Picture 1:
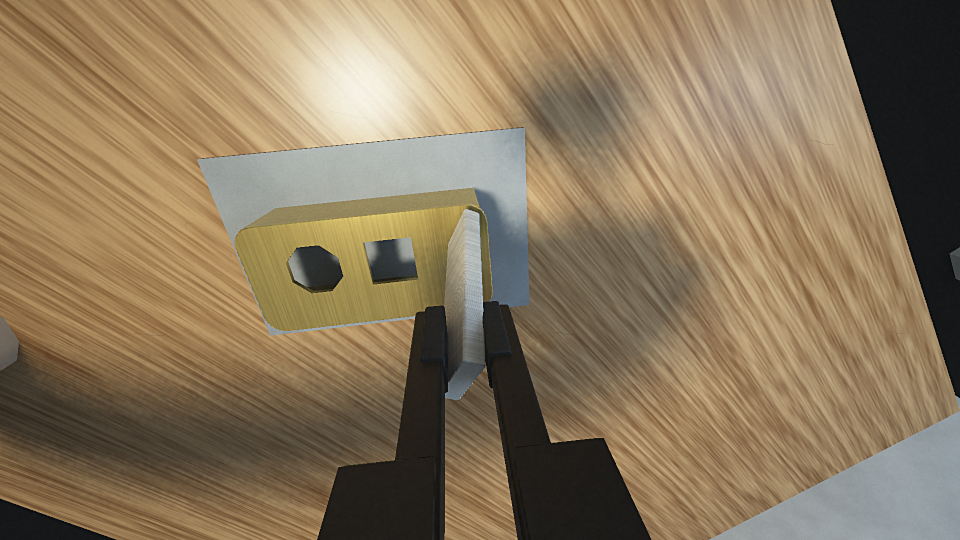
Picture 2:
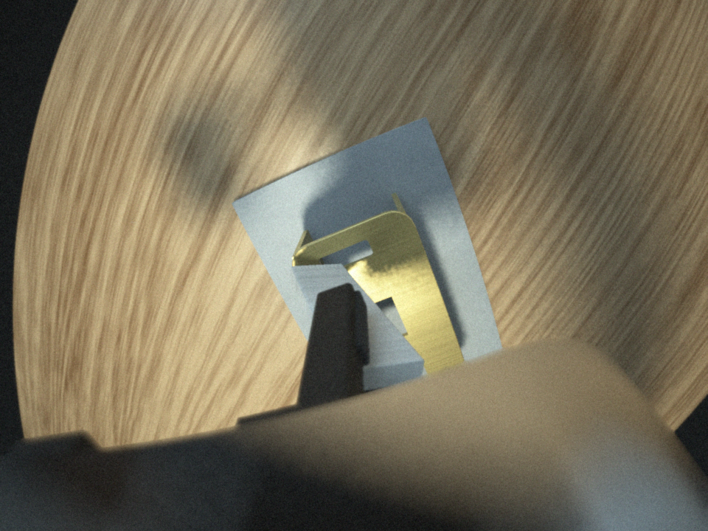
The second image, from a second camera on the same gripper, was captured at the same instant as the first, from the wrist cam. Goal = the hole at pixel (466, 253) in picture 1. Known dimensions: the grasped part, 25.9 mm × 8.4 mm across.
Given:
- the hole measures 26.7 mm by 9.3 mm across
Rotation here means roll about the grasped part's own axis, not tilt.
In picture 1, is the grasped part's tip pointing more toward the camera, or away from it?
away
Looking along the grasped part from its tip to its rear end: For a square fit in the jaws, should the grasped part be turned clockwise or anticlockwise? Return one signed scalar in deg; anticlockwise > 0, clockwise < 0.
-24
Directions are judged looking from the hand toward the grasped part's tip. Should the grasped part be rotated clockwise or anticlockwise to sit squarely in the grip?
anticlockwise
